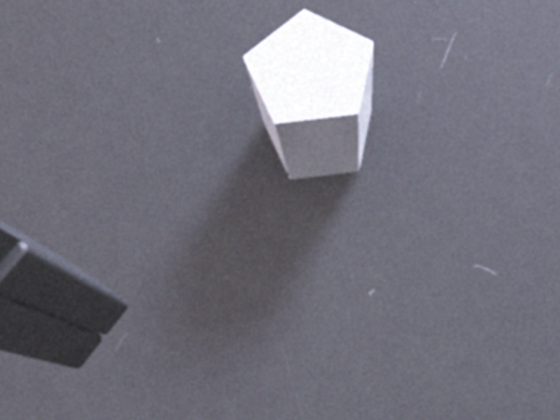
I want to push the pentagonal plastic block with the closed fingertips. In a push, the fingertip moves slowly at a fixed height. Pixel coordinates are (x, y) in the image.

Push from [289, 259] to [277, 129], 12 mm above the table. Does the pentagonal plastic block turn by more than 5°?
Yes.
